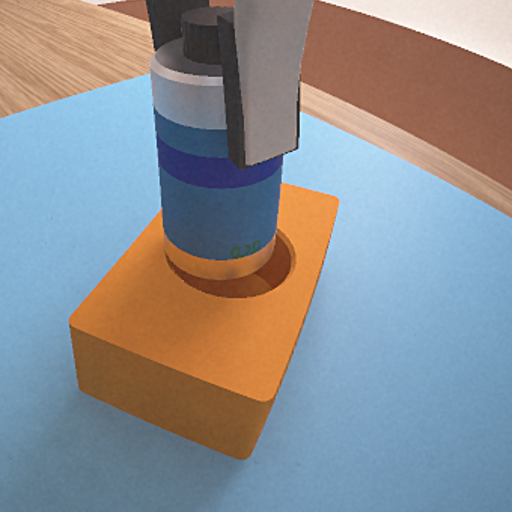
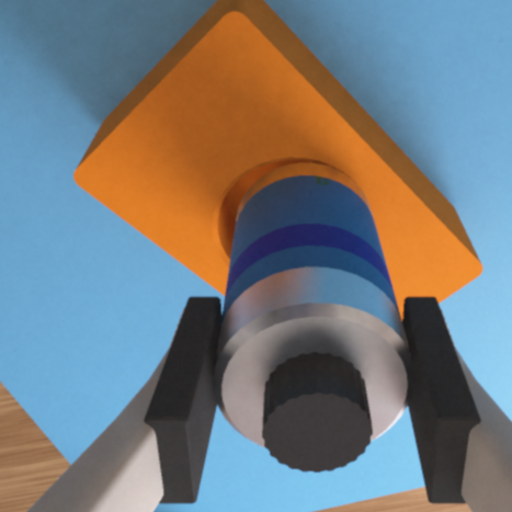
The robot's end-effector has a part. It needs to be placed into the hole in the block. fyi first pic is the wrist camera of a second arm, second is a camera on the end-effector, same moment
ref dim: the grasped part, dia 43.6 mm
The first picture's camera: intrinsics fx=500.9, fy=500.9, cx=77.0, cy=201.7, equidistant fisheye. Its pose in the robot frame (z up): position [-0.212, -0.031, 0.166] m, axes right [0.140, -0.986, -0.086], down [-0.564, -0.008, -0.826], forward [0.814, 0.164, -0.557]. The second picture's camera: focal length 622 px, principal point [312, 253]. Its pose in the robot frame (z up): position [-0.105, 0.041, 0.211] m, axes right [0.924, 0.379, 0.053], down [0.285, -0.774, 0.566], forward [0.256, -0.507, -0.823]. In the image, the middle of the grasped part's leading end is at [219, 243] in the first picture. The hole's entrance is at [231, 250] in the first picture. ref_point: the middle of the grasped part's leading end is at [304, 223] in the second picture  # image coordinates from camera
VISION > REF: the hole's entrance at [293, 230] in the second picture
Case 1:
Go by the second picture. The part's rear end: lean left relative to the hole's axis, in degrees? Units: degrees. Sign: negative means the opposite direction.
1
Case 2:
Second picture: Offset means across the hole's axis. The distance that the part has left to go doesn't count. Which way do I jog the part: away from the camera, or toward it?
away
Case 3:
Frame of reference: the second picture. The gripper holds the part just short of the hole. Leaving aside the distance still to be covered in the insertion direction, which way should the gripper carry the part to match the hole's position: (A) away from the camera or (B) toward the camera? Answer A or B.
A
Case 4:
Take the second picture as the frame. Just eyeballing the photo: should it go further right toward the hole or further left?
It should go further left.
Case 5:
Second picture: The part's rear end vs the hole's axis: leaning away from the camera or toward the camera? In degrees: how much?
toward, 4°
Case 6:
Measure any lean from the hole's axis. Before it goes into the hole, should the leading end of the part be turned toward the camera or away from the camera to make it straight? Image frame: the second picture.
toward
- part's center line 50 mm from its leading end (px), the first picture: [220, 131]
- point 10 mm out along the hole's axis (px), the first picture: [233, 230]
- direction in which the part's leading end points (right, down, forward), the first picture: [0.16, 0.80, 0.58]
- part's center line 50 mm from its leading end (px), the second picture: [310, 315]
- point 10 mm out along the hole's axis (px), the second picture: [294, 247]
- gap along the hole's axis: 1.9 mm
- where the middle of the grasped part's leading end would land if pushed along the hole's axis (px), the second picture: [304, 220]
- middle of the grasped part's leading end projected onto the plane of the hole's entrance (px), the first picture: [218, 247]
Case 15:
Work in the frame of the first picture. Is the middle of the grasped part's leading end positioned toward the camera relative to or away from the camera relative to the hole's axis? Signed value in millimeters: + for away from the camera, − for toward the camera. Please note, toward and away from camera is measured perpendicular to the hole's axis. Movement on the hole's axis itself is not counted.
1.1
